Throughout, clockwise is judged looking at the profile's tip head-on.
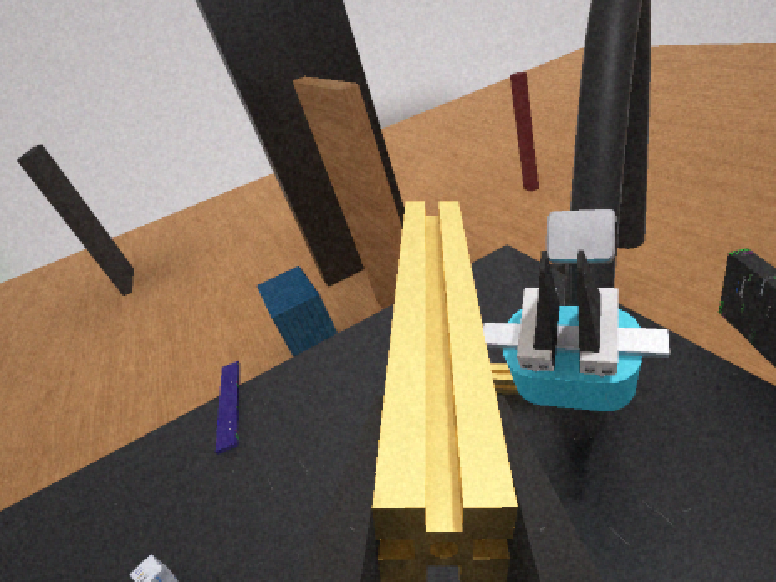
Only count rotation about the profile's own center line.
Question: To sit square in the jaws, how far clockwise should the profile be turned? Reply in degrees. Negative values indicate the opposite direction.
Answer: -1
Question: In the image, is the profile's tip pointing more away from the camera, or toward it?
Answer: Away
